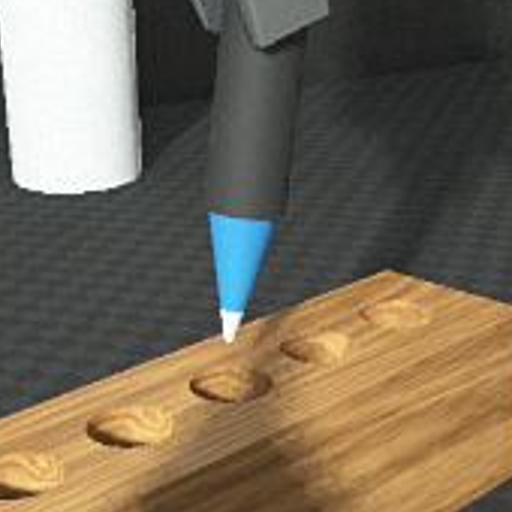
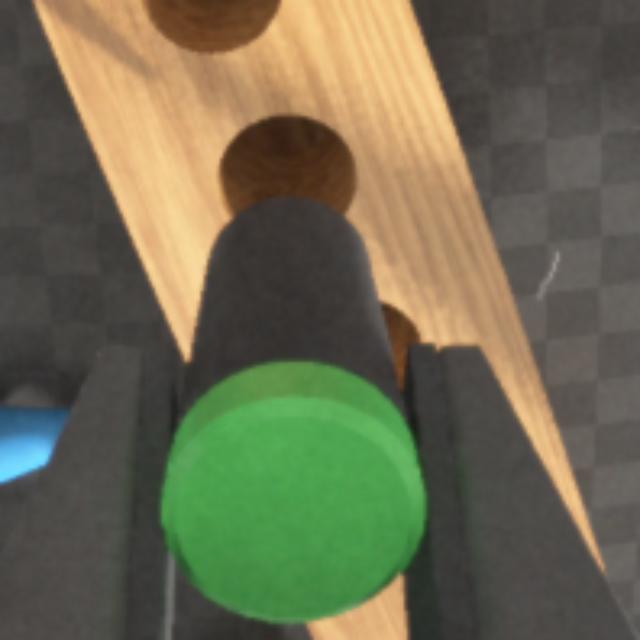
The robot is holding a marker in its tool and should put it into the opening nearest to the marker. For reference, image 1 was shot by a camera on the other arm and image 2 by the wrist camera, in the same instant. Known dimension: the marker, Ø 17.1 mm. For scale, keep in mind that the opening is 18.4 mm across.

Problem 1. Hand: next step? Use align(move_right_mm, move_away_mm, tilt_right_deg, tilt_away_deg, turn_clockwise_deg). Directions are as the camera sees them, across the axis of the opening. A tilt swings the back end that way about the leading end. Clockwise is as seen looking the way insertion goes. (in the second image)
align(0.3, -0.1, 0, 8, 0)
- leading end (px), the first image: x=229, y=341
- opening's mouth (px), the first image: x=231, y=384
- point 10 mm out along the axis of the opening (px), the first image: x=230, y=341
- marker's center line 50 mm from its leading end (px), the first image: x=255, y=104
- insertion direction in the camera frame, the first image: [0.04, 0.93, 0.37]
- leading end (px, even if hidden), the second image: x=286, y=210
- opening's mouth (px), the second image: x=287, y=180
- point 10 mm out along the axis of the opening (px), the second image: x=288, y=209
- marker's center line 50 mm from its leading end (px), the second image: x=290, y=343
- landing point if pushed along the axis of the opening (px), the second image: x=285, y=181
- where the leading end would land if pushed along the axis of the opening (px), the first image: x=230, y=383

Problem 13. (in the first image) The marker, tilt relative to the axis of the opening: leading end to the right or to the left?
left

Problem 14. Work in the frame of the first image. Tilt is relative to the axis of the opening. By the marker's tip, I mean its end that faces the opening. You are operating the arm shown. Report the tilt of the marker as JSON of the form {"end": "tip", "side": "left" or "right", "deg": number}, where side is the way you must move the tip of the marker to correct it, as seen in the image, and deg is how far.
{"end": "tip", "side": "right", "deg": 7}
